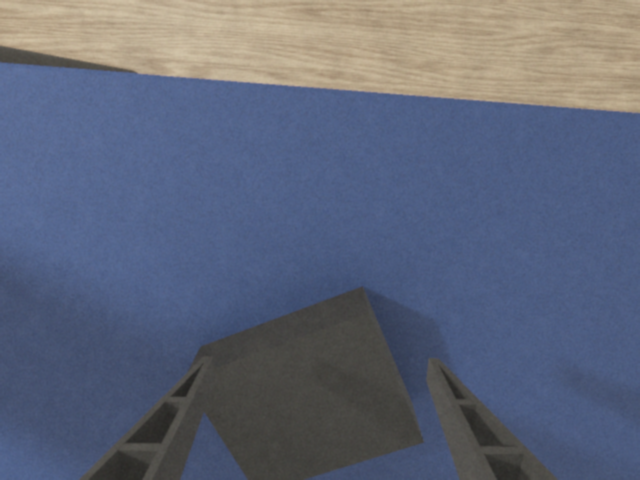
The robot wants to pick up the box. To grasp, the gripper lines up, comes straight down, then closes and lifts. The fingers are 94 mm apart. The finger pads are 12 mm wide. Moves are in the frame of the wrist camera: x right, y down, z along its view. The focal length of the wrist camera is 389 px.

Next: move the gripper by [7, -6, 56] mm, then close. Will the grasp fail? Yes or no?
Yes

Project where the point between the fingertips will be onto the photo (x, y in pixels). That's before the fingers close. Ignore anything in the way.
[332, 326]
